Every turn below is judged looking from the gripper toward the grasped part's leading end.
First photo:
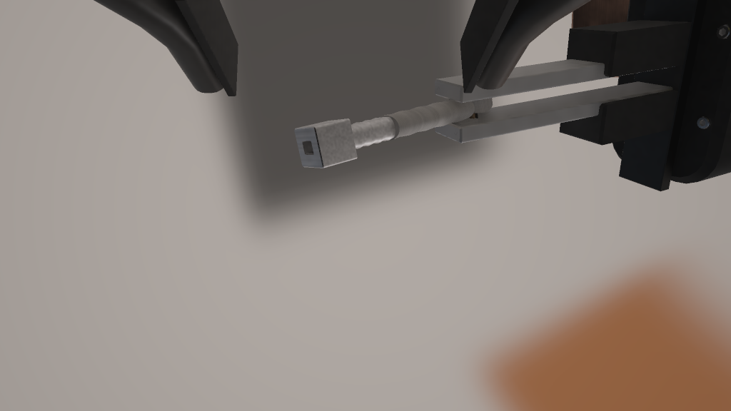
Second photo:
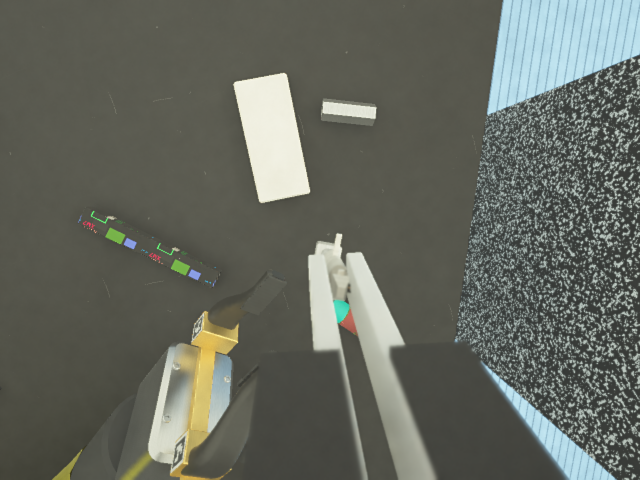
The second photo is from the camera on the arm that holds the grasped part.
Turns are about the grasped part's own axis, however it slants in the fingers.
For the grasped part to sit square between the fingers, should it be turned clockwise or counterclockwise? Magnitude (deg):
counterclockwise, 13°
